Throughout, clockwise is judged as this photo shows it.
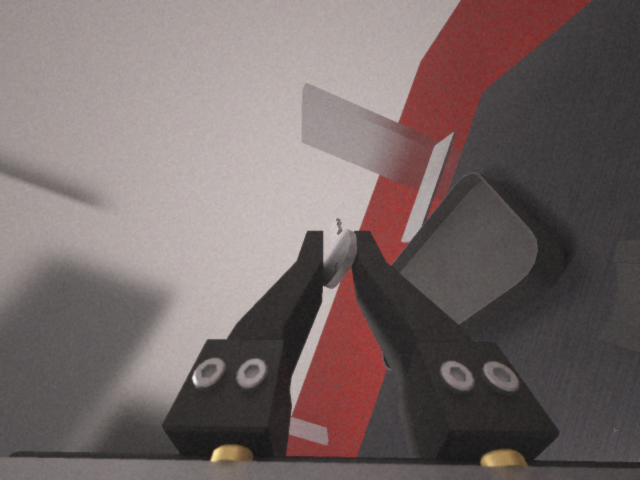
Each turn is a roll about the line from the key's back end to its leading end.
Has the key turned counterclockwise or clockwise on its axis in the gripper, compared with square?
Clockwise
